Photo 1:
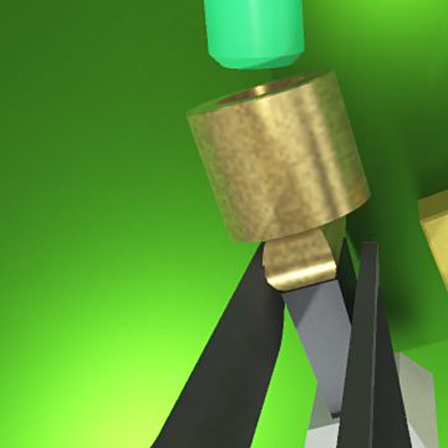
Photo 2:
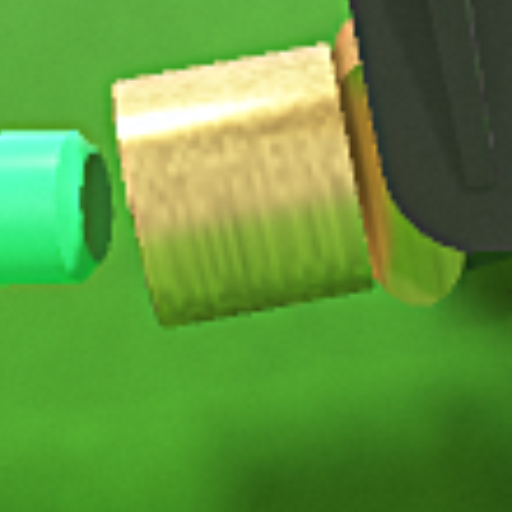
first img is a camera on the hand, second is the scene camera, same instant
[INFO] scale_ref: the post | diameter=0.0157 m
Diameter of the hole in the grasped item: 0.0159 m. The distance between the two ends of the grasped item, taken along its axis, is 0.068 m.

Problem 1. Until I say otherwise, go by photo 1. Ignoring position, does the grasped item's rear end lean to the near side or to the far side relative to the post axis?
Near side
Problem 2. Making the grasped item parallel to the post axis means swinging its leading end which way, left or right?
Right
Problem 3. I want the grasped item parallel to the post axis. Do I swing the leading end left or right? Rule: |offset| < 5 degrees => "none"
Right
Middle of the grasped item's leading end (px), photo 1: (260, 90)
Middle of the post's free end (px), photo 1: (258, 63)
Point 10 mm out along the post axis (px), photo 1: (262, 123)
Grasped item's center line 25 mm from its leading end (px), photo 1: (304, 227)
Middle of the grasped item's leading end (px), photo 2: (138, 206)
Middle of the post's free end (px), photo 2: (96, 206)
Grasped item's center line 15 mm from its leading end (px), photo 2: (282, 179)
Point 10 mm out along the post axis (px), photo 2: (191, 203)
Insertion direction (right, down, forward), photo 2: [-1.00, 0.03, 0.09]
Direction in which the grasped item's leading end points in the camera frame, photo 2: [-0.98, 0.19, -0.10]
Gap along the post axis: 4.4 mm
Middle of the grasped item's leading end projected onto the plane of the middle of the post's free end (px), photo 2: (96, 207)
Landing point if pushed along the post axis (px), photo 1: (258, 63)
